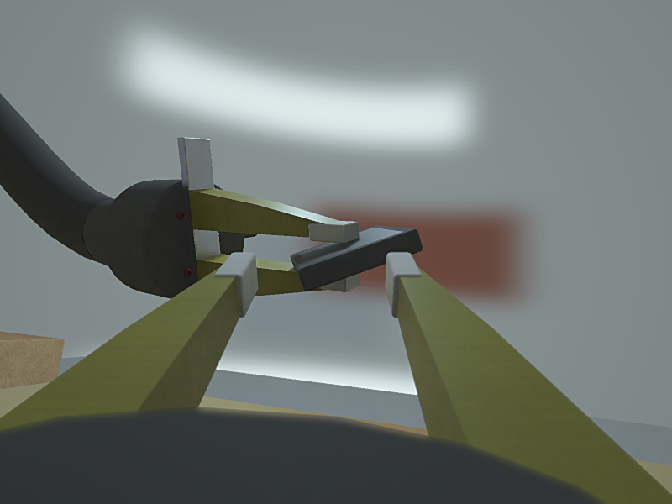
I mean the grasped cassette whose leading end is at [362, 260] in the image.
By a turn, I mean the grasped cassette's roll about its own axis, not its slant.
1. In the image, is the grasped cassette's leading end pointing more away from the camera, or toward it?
toward
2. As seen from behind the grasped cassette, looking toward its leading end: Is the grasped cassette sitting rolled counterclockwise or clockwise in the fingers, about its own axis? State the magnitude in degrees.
15.3° clockwise
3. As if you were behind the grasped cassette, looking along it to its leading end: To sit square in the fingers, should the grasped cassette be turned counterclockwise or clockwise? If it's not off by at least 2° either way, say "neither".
counterclockwise
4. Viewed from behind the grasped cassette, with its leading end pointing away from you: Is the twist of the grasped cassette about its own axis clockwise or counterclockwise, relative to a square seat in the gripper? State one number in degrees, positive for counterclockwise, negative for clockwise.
-15.3
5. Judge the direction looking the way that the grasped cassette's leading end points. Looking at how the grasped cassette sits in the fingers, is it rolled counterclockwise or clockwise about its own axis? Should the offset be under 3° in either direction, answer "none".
clockwise
